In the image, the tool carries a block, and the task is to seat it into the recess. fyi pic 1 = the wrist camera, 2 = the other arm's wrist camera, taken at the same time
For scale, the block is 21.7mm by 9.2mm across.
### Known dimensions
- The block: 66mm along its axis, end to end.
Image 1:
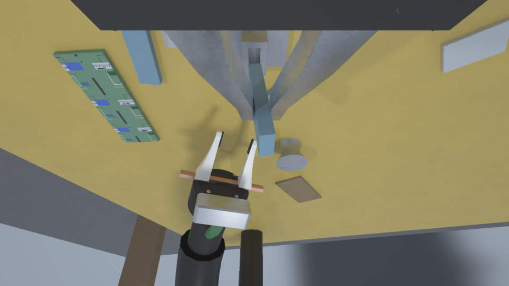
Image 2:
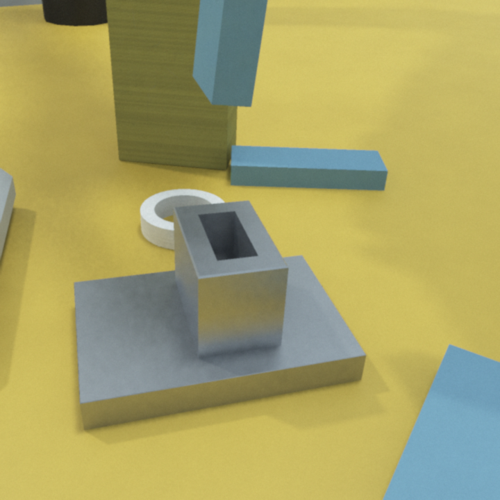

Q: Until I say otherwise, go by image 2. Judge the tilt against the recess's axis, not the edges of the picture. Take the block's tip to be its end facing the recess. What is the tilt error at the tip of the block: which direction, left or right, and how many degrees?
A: Left, 6°
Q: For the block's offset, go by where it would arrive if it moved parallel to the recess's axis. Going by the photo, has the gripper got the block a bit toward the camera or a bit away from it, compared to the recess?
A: A bit away from the camera, 9.6 mm.
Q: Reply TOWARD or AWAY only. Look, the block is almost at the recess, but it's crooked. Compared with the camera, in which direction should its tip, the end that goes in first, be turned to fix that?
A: AWAY
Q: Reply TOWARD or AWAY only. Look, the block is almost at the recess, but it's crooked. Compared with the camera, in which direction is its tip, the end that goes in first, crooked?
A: TOWARD
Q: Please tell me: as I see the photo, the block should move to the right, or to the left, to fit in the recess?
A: To the right
